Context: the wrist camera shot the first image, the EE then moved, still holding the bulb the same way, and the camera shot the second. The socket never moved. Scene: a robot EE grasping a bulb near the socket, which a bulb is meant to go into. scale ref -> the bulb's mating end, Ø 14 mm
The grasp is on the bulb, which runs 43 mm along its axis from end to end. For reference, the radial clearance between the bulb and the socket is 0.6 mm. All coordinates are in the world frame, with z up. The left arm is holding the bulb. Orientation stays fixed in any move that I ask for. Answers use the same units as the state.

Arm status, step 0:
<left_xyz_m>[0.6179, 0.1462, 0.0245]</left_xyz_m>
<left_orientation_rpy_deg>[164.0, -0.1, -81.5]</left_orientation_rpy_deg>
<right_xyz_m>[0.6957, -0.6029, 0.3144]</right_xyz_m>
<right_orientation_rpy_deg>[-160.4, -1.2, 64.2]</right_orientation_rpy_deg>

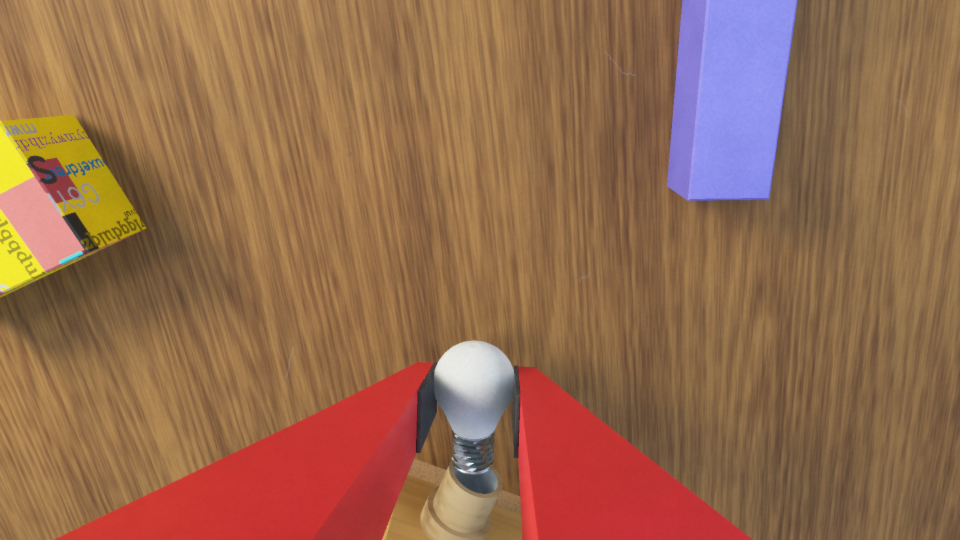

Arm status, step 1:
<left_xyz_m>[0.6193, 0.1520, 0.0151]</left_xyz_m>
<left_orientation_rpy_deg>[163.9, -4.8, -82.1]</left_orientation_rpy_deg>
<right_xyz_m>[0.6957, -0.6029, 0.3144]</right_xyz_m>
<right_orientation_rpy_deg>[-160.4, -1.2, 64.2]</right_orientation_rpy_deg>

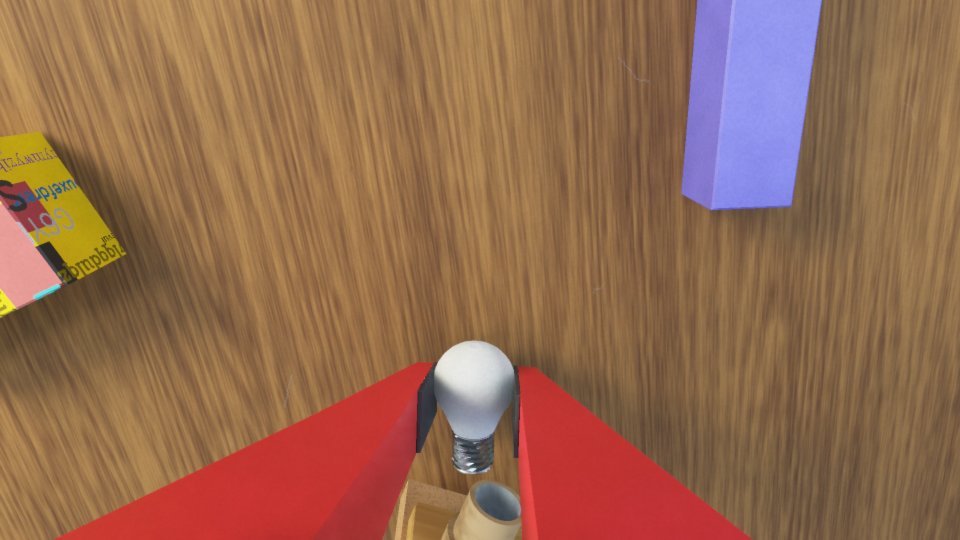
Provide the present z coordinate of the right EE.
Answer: 0.3144

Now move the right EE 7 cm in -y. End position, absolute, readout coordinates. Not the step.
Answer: [0.6957, -0.6729, 0.3144]
